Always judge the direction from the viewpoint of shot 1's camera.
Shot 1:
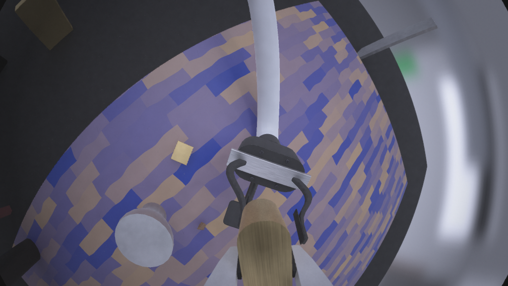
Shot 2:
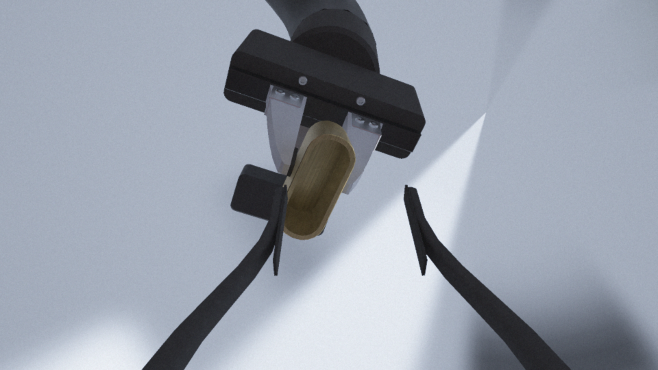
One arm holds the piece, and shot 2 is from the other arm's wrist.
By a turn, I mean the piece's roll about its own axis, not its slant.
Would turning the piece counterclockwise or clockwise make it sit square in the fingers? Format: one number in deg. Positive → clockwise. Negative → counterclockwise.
6
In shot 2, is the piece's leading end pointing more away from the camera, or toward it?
toward
